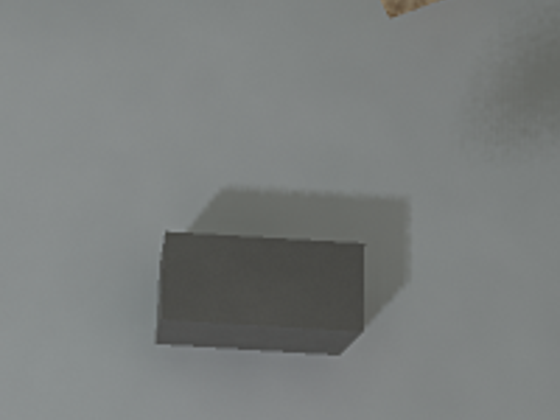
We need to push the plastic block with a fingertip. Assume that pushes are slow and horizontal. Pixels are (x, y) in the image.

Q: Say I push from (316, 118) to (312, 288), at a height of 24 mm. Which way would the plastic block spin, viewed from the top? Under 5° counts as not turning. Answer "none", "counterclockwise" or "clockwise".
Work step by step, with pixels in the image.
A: In the image, it goes mostly down.
The center of mass is at (255, 295). Projected to the push's height, it's at (260, 286).
The push's line passes right of the center of mass.
Pushing down, right of the center of mass, turns it clockwise.
Answer: clockwise
